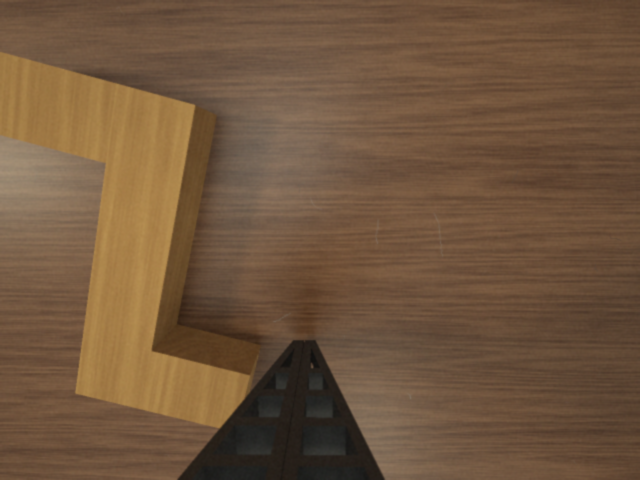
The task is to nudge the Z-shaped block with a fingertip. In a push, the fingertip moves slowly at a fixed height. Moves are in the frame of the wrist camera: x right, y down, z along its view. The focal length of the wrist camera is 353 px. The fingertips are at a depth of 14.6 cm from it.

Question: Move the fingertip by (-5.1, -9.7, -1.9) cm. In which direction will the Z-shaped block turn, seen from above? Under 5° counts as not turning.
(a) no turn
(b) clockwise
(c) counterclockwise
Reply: c

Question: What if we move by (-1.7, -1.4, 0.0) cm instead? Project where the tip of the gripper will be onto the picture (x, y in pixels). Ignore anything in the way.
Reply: (263, 312)

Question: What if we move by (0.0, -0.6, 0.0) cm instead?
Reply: (304, 330)
